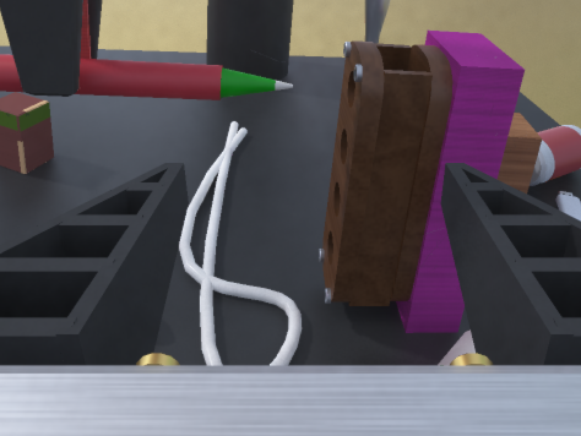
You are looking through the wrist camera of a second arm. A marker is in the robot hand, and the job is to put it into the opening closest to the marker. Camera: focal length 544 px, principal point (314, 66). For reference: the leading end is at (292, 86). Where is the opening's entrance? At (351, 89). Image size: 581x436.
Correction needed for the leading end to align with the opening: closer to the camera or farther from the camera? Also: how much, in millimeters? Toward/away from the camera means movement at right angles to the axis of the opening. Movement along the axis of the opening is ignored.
Can't tell exactly from this view: probably between 5.0 mm closer and 5.0 mm farther. A closer look or another angle would help.
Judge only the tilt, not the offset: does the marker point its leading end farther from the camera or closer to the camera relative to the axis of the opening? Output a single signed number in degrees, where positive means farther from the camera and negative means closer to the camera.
0
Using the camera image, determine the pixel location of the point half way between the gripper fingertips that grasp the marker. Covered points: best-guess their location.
(62, 81)
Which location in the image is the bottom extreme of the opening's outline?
(350, 107)
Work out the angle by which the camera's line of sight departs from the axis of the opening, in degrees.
79°
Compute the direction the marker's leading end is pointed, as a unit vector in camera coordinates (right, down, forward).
[0.99, 0.05, 0.13]
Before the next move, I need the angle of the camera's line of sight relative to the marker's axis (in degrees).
85°
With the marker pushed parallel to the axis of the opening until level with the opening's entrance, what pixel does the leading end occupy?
(351, 88)
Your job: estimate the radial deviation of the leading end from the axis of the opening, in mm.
0.3 mm
